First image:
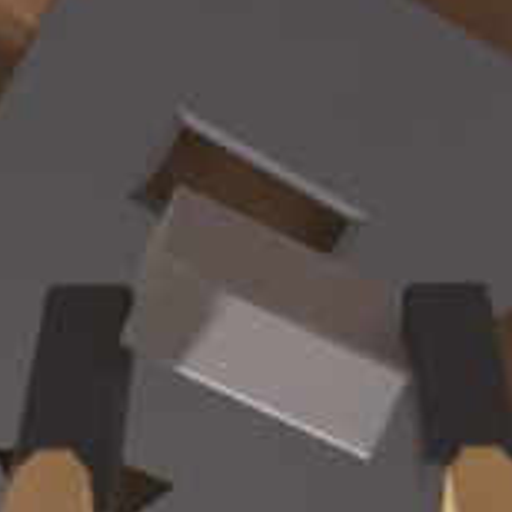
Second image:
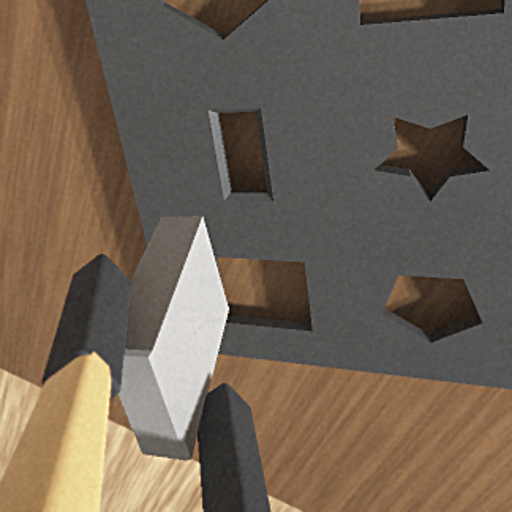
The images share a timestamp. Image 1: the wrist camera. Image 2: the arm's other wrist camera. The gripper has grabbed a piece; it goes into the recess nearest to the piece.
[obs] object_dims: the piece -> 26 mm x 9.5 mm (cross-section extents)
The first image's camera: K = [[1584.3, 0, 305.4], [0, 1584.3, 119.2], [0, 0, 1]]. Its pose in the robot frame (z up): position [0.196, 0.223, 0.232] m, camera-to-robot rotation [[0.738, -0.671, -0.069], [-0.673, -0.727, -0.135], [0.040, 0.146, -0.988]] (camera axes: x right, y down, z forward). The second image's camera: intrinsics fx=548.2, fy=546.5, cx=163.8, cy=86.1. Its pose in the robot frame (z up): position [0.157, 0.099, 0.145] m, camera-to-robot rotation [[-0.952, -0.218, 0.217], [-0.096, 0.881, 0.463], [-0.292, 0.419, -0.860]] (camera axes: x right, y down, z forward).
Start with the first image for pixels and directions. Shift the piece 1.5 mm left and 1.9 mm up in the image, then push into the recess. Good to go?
No. That move goes the wrong way. Roll the piece 4° clockwise, as seen from its rear end. Shift the piece 1.5 mm left and 1.9 mm down in the image. Then guide it straight in.
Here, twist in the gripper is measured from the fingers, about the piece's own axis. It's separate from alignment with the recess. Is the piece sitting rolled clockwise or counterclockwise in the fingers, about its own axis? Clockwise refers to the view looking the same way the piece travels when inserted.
clockwise
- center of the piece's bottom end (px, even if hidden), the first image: [263, 268]
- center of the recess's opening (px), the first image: [248, 207]
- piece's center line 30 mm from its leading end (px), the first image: [267, 343]
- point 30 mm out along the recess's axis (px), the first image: [249, 255]
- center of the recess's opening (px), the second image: [241, 156]
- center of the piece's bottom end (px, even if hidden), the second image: [196, 262]
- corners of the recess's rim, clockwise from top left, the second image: [215, 115], [254, 114], [266, 196], [229, 195]
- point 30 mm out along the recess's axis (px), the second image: [220, 221]
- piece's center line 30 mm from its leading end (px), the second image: [155, 380]
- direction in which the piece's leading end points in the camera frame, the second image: [0.29, -0.42, 0.86]
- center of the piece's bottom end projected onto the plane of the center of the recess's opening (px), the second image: [233, 156]
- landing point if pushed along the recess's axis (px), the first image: [258, 193]
